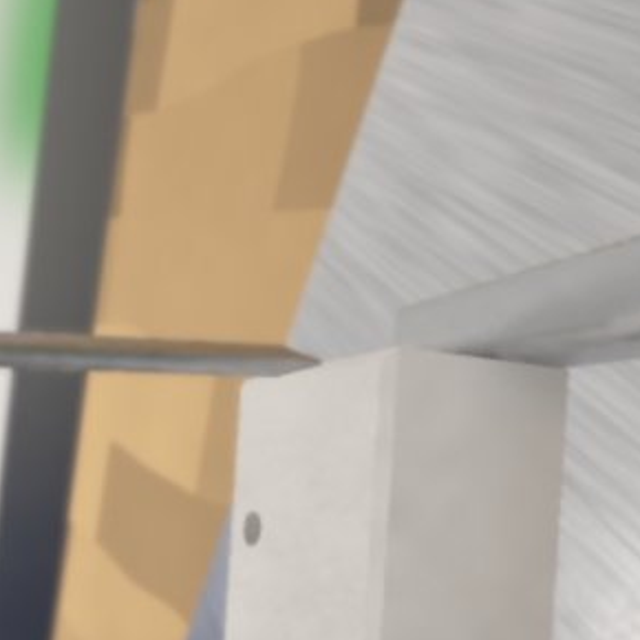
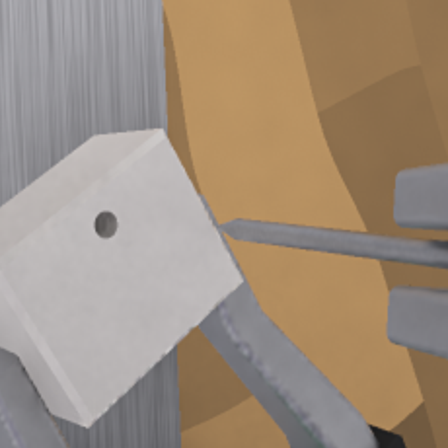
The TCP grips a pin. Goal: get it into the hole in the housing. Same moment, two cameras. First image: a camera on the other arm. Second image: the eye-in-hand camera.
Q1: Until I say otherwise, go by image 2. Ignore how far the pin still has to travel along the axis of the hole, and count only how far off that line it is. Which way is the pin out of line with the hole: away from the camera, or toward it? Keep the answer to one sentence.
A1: It is out of line away from the camera.

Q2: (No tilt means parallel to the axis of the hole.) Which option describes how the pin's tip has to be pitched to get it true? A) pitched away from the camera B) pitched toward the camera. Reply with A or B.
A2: B

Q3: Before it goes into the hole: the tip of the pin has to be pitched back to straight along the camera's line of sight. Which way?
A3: Toward the lens

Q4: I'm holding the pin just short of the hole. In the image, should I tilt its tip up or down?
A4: Down

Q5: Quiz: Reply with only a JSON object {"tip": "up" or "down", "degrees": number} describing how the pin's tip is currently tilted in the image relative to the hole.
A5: {"tip": "up", "degrees": 3}
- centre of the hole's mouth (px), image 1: x=252, y=528
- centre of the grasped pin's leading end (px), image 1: x=321, y=362
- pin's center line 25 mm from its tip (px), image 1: x=71, y=352
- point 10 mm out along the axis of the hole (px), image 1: x=164, y=522
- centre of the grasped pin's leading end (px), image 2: x=218, y=226
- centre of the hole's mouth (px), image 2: x=106, y=224
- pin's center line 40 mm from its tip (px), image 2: x=434, y=253
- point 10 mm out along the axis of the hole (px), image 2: x=148, y=226
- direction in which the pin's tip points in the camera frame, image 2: [-0.48, -0.07, 0.88]
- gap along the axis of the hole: 0 mm
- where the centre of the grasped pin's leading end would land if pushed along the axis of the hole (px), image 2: x=217, y=226
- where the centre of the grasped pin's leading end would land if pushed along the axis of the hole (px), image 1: x=322, y=362

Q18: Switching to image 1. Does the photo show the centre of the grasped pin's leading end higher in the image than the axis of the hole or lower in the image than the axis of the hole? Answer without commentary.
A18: higher

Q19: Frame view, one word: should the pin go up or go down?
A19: down
